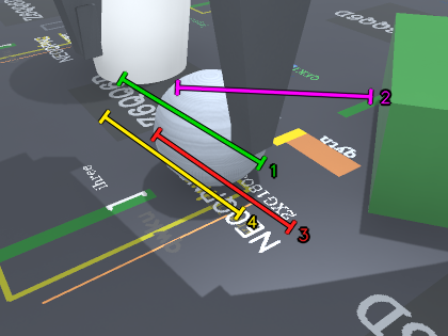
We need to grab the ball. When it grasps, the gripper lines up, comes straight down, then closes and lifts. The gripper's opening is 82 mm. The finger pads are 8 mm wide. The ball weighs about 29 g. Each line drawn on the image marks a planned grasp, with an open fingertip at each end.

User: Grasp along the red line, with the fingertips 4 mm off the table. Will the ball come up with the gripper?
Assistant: Yes.
